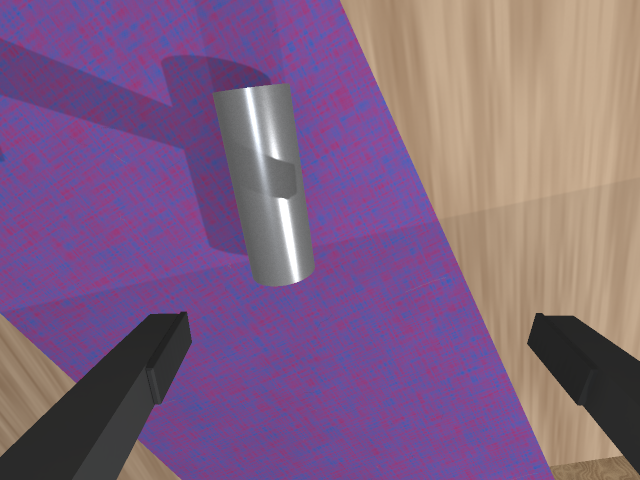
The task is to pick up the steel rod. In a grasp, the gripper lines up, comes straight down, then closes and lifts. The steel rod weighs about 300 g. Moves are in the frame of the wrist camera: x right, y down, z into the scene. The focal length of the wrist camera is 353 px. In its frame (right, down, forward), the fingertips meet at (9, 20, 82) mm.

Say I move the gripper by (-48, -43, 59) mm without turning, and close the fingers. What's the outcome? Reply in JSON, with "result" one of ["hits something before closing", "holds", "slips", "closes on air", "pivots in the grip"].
{"result": "holds"}

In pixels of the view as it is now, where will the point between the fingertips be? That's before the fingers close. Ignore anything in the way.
(223, 183)

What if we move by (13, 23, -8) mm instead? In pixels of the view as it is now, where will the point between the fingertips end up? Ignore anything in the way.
(429, 450)

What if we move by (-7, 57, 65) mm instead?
(325, 424)

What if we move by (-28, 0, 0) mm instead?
(238, 327)
